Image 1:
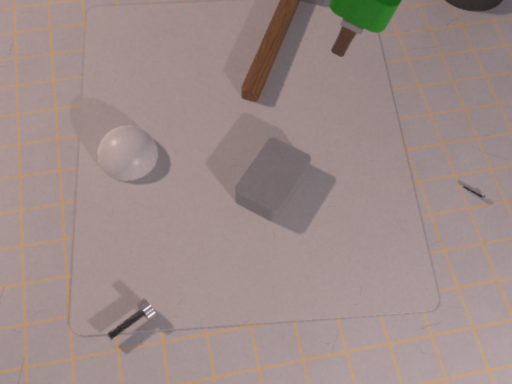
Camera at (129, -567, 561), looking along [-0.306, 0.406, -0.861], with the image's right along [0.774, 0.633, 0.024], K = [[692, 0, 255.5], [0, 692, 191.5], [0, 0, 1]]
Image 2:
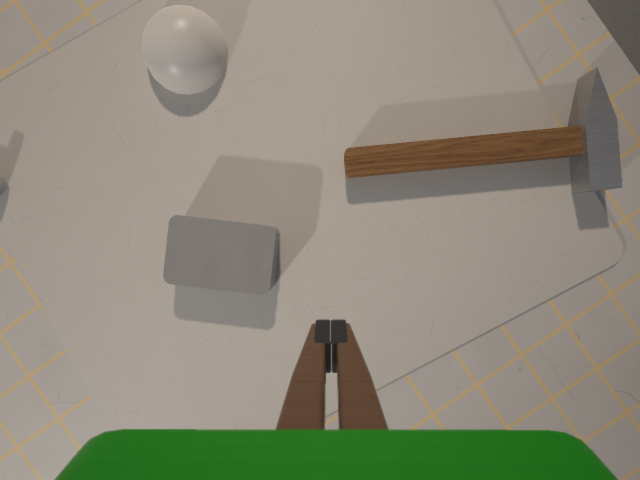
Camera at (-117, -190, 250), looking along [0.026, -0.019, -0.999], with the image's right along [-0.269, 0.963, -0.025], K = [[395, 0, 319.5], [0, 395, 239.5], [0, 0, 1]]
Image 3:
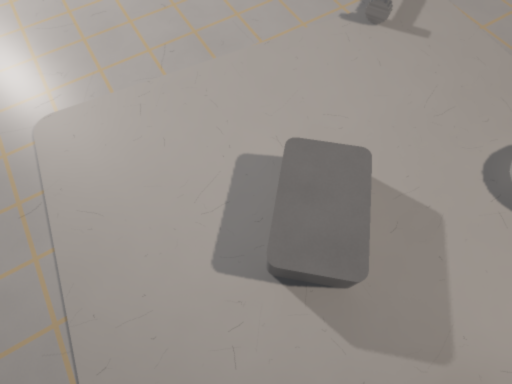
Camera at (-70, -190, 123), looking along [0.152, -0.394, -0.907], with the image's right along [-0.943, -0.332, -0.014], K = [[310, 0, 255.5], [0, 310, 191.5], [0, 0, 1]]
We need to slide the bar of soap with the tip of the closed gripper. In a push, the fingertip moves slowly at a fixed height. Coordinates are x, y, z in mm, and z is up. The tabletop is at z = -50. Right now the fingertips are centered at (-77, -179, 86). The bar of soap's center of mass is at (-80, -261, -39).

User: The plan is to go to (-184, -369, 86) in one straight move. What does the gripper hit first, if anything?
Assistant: Nothing
